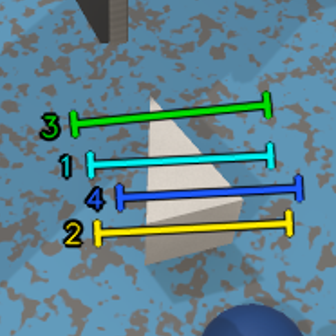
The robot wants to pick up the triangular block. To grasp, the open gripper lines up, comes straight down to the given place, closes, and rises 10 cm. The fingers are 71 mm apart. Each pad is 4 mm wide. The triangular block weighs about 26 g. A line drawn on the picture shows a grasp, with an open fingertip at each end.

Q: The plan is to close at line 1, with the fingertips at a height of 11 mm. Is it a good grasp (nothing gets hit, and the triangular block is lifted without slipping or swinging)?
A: Yes
